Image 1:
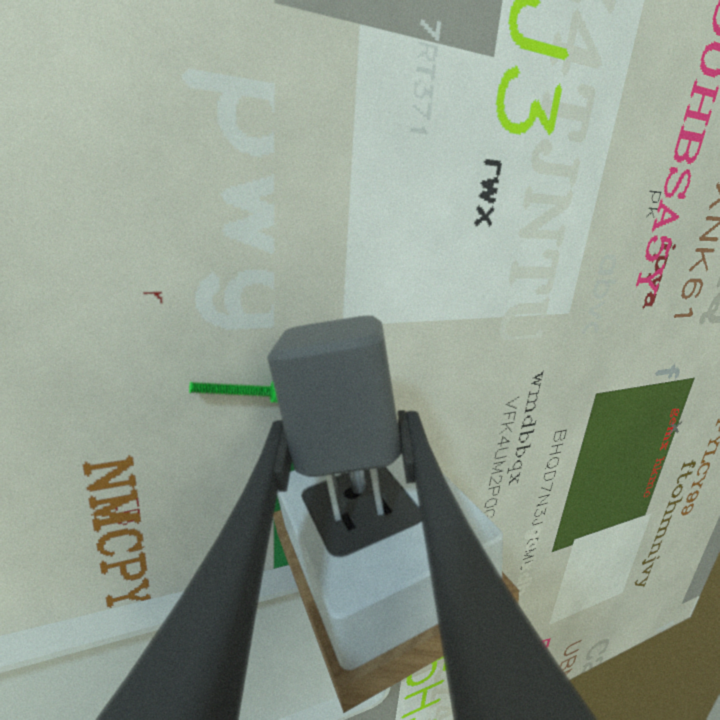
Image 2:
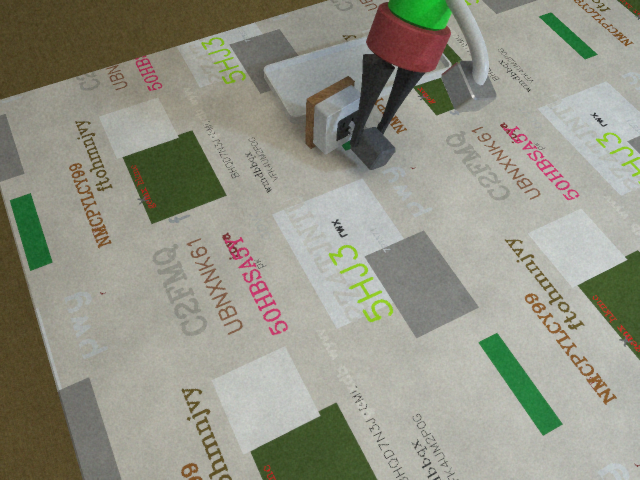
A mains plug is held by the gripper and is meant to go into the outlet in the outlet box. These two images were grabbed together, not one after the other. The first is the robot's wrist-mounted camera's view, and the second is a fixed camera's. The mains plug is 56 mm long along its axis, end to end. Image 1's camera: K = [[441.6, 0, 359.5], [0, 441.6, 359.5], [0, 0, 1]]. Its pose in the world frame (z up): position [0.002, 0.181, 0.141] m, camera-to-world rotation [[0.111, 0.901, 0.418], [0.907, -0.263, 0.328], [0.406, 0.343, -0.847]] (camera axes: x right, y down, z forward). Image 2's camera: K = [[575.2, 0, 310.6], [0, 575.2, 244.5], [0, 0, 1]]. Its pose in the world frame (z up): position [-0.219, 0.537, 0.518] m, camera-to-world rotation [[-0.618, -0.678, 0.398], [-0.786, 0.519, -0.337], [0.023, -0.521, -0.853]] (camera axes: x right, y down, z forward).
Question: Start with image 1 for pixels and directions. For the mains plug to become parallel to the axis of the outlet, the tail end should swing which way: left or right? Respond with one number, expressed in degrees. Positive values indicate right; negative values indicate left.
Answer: +2
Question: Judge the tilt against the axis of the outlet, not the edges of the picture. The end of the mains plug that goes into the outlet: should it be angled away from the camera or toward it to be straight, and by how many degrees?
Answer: Away from the camera, 7°
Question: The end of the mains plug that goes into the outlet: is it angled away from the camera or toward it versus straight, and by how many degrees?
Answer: Toward the camera, 7°
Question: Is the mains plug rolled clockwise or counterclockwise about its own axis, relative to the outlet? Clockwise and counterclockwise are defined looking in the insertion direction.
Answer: Clockwise
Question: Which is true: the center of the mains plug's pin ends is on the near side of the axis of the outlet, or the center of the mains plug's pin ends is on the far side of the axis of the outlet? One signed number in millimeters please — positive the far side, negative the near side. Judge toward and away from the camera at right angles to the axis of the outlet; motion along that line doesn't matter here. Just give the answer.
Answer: -4.3
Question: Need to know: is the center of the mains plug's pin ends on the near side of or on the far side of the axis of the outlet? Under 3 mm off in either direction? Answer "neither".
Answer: Near side
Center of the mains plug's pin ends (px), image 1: (359, 501)
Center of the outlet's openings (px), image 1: (359, 503)
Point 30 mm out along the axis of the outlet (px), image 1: (348, 426)
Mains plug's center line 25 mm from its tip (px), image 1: (346, 430)
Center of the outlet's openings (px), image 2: (347, 125)
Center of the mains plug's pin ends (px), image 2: (351, 125)
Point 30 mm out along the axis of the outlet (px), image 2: (365, 142)
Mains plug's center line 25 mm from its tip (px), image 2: (365, 140)
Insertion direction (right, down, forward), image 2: [-0.62, -0.68, 0.40]
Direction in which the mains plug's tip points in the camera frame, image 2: [-0.61, -0.74, 0.28]
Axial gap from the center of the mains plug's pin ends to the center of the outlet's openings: 4.9 mm
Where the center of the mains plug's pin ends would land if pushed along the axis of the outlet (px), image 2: (348, 122)
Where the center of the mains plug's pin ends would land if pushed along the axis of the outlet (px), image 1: (361, 513)
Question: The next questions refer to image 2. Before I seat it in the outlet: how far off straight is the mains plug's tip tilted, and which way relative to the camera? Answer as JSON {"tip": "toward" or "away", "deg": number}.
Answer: {"tip": "toward", "deg": 6}
